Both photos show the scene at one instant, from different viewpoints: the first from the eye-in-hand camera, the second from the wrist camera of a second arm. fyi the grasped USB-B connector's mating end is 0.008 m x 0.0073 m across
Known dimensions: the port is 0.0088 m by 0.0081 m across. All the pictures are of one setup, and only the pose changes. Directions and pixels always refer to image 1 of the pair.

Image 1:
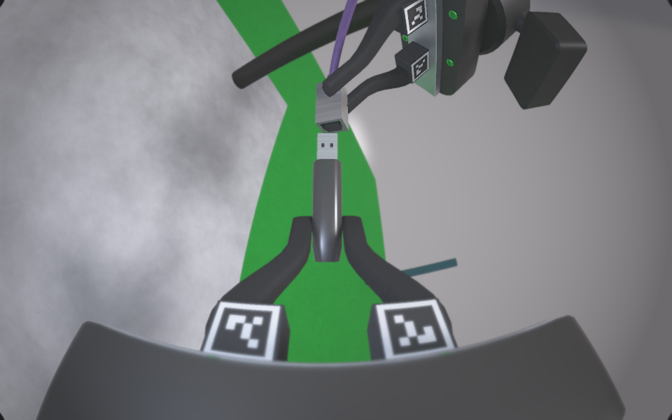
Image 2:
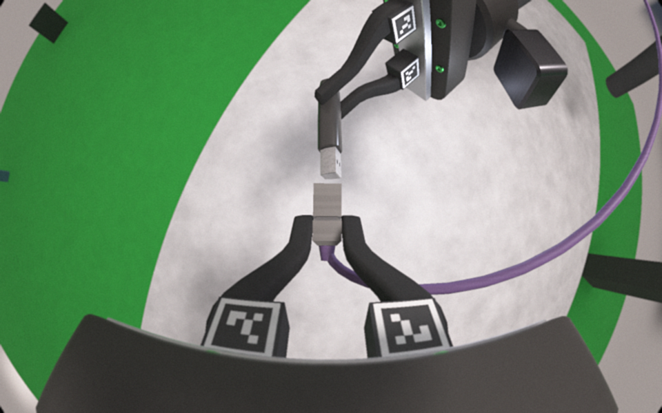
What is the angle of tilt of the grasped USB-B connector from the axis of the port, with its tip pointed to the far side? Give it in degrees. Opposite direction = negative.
-1

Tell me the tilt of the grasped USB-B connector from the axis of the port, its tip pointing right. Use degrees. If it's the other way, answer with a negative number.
0

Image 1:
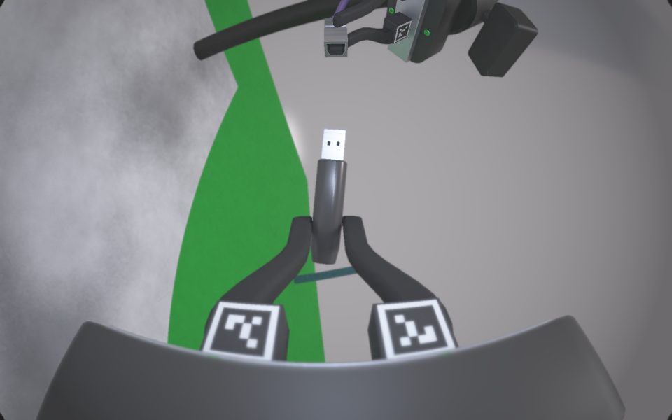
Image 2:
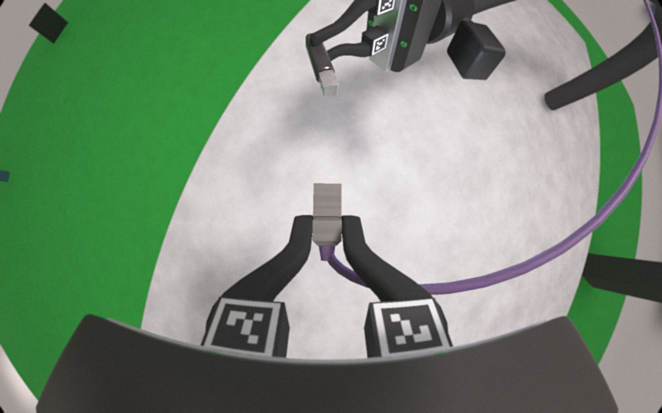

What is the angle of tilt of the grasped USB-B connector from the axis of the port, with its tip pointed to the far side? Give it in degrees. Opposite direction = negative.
-14

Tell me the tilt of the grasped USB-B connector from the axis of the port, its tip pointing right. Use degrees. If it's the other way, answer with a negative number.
6

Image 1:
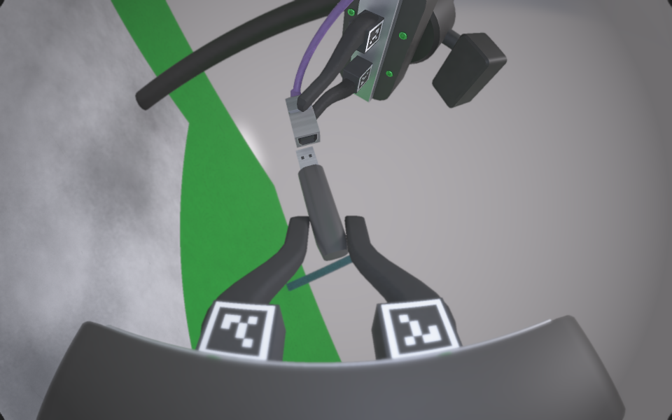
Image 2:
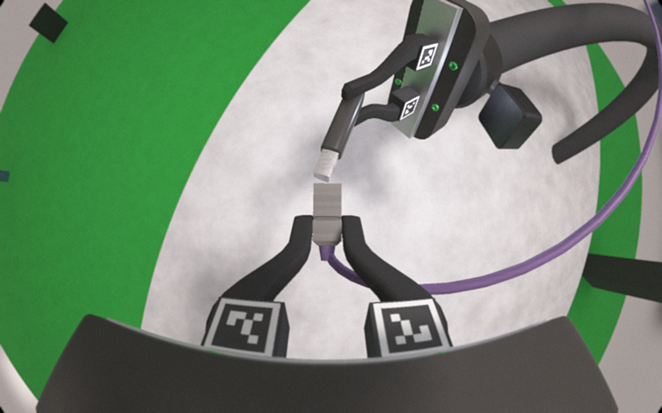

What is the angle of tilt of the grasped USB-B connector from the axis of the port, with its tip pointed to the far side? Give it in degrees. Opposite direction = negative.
20

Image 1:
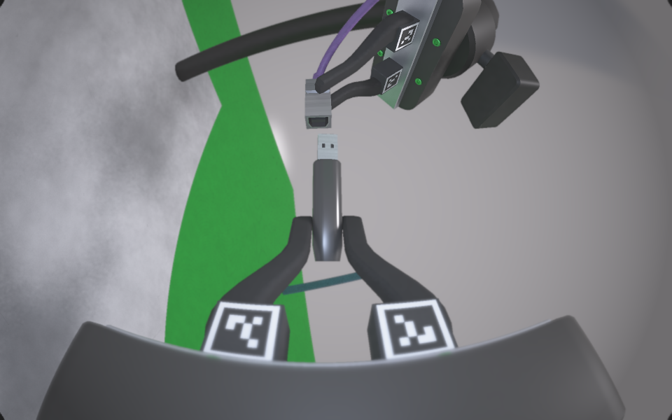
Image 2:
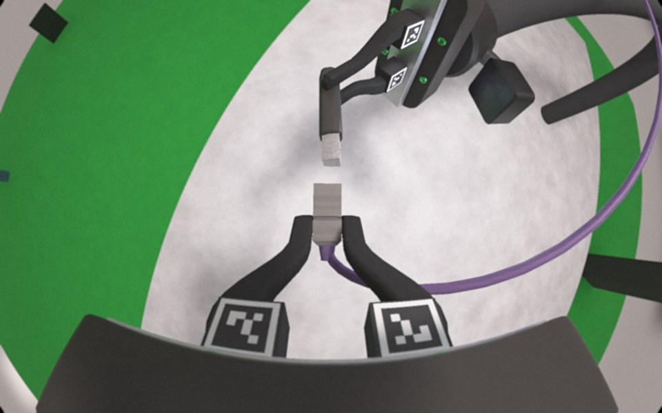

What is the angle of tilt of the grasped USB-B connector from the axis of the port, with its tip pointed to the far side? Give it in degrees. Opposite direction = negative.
-2

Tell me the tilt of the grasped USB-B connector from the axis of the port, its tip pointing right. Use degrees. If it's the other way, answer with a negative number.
2

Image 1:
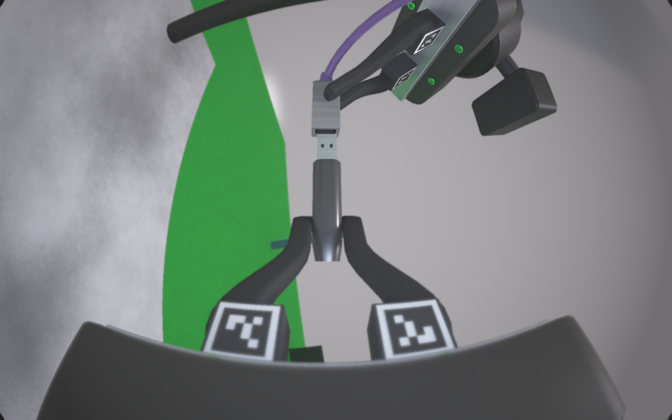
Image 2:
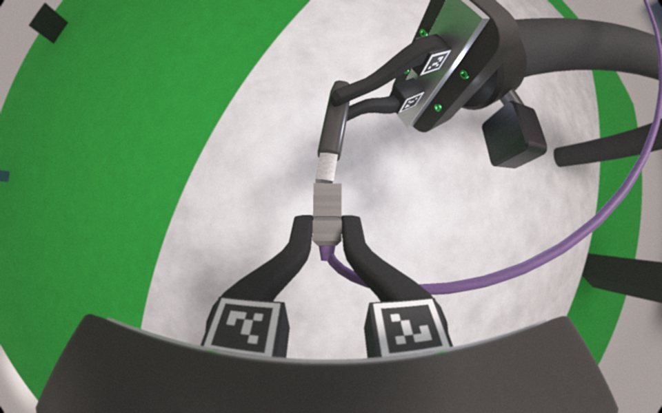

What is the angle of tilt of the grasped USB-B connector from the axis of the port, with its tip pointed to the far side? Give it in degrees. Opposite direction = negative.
9

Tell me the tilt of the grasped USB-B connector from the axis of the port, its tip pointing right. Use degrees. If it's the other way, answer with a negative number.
0

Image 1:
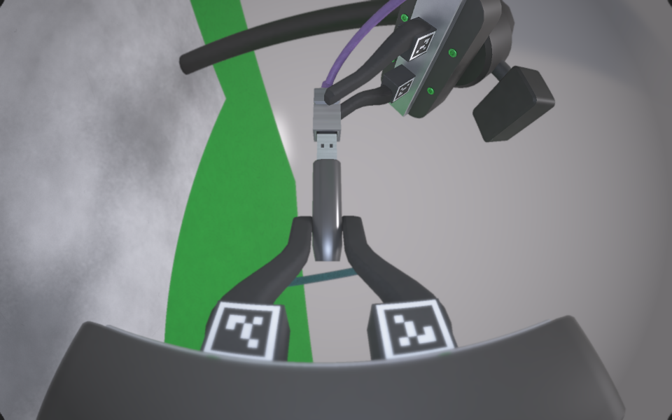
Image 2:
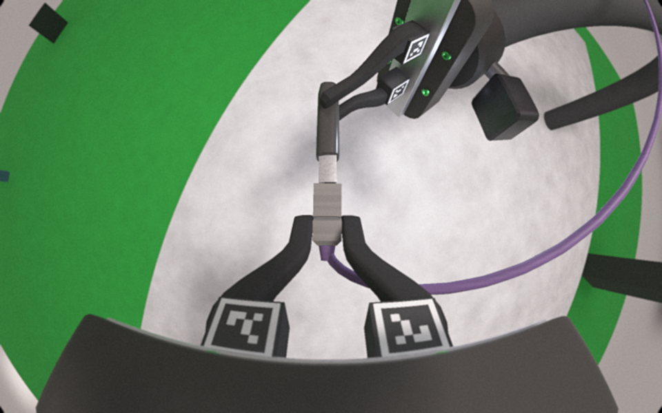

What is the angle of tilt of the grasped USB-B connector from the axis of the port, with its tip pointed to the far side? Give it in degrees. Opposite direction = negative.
0

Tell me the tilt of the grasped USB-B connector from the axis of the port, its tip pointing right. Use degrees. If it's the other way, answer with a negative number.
0
